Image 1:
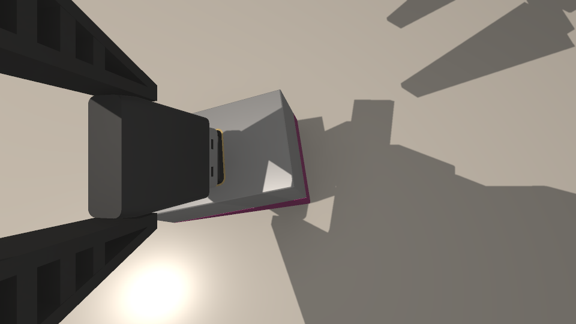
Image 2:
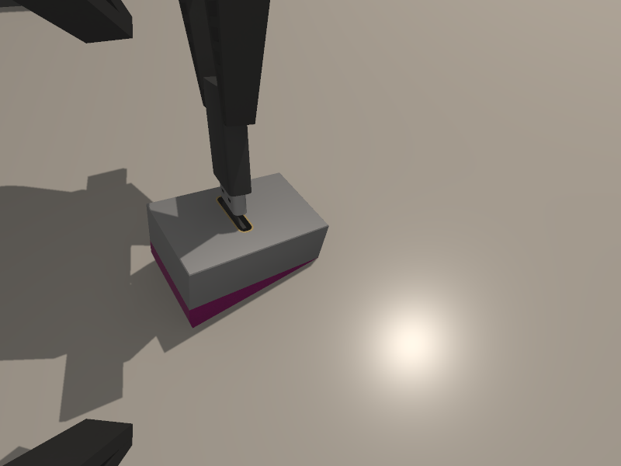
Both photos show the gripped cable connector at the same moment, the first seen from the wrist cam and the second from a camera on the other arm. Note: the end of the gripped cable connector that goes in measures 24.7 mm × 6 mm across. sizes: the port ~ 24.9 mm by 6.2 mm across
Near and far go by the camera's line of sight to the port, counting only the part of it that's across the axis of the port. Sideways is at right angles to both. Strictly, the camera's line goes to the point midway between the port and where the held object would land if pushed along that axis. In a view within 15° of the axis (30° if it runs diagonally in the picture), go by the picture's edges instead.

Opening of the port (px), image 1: [216, 156]
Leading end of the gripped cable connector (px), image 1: [211, 158]
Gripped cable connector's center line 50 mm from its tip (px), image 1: [111, 156]
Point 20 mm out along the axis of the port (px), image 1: [188, 139]
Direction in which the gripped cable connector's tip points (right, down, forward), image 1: [0.19, 0.00, 0.98]
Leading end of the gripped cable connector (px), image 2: [233, 204]
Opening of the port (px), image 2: [234, 213]
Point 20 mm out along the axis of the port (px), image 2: [237, 178]
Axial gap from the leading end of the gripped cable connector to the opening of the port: 4 mm
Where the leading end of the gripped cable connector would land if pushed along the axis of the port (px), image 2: [232, 210]
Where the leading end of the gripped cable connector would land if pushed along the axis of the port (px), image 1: [215, 160]
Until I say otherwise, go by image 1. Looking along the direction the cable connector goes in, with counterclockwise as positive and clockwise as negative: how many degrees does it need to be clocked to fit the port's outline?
12°
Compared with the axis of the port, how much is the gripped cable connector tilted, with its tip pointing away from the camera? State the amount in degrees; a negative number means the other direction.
12
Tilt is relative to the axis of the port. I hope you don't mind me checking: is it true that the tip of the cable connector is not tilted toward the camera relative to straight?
Yes
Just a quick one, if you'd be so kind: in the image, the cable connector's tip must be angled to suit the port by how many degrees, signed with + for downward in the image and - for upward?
+13°
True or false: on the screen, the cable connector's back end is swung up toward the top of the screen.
False
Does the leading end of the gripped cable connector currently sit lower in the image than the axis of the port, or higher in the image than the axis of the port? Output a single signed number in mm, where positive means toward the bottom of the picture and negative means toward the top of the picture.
2
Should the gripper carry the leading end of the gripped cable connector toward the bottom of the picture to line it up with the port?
No
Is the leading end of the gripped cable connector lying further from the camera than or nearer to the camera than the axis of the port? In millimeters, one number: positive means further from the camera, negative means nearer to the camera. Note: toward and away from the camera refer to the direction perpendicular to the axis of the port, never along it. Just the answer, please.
-1
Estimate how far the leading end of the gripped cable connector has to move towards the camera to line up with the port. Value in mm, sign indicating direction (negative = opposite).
-1
